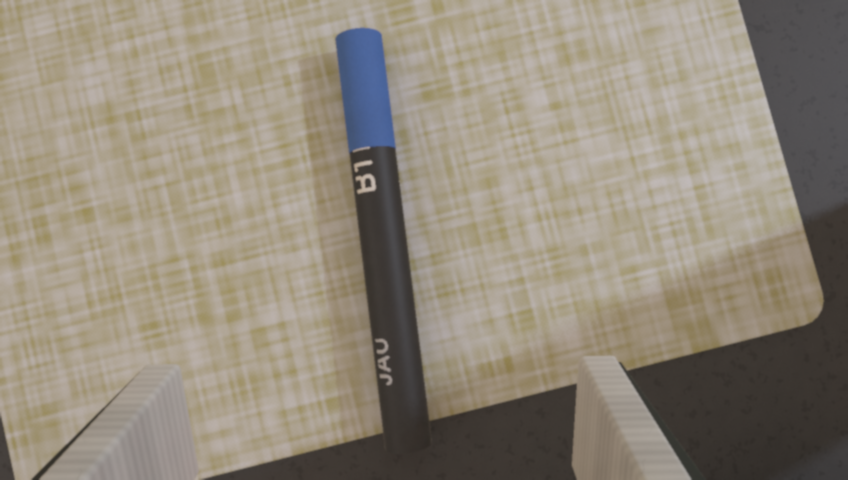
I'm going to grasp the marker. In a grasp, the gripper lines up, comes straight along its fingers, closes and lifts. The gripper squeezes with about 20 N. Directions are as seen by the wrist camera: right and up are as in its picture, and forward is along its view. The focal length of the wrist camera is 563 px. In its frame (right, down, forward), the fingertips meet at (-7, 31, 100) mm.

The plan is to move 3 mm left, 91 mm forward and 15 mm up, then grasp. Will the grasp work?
Yes
